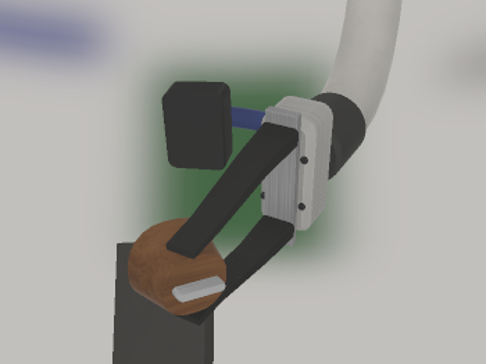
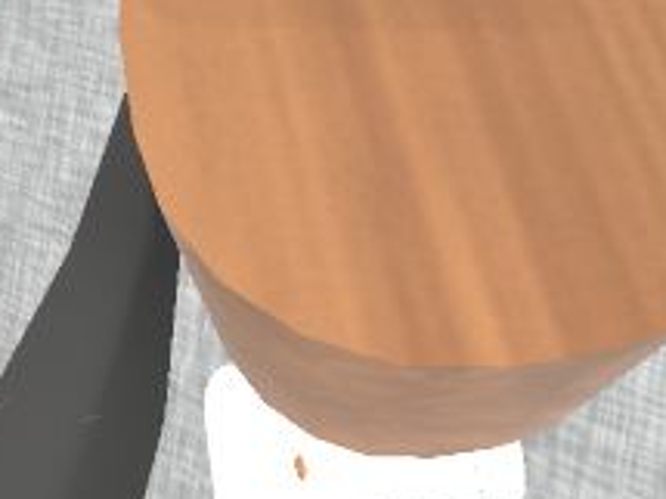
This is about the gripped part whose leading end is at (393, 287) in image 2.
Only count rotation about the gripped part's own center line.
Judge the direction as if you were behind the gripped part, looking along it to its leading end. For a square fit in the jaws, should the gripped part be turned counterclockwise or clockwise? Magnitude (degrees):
10° clockwise
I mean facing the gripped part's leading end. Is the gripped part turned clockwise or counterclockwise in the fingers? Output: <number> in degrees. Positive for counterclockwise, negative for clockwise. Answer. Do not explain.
-10
